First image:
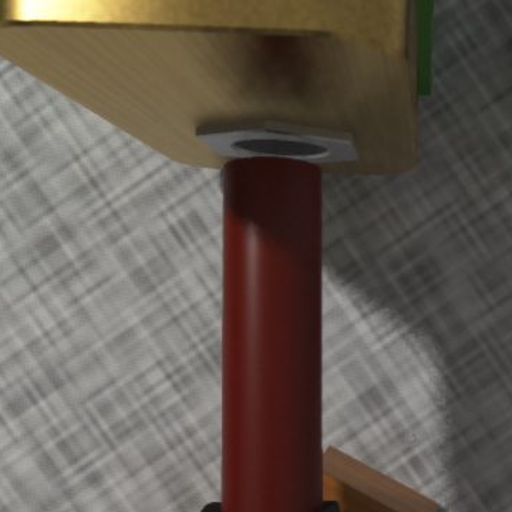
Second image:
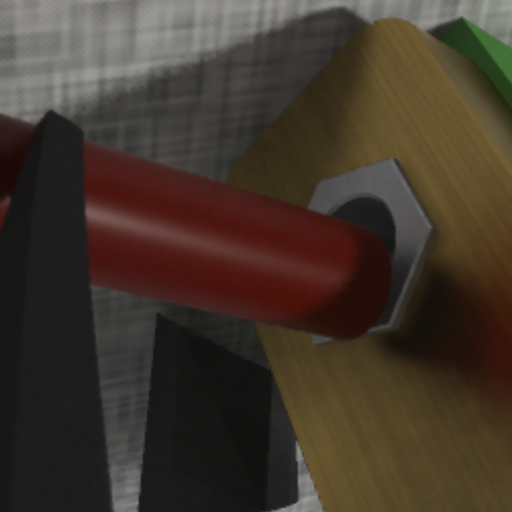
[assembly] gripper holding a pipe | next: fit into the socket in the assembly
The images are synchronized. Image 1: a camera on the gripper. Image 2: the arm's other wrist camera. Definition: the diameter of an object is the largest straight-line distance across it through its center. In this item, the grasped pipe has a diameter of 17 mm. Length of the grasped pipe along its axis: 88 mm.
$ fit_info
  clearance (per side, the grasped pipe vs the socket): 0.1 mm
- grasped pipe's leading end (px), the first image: (273, 170)
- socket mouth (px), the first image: (281, 149)
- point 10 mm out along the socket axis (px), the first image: (279, 204)
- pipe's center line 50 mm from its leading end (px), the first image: (272, 458)
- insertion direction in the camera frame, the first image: [0.03, -1.00, -0.04]
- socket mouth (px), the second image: (351, 248)
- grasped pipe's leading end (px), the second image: (347, 281)
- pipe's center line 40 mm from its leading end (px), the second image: (143, 227)
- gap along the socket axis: 5.2 mm
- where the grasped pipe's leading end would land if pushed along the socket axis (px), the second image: (370, 290)
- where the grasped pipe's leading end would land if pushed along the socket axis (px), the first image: (273, 140)

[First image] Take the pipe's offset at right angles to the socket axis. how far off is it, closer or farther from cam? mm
closer, 8.5 mm

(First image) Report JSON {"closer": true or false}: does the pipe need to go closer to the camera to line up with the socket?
{"closer": false}

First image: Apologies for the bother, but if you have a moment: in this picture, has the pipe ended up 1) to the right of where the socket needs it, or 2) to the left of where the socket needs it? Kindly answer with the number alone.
2

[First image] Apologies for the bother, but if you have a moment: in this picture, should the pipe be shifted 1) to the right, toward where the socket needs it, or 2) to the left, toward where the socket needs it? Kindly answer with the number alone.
1

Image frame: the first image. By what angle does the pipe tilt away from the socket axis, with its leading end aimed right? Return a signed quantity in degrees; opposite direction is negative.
-1

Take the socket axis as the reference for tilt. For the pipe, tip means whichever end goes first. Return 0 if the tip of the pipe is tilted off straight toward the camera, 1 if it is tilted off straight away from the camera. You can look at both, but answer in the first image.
1

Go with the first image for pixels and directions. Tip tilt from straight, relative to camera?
6° away from the camera.

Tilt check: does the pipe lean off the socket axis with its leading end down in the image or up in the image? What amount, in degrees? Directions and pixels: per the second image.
up, 5 deg

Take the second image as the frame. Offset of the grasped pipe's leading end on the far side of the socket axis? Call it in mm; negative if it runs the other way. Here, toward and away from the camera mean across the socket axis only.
-7.2

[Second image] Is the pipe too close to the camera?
Yes.
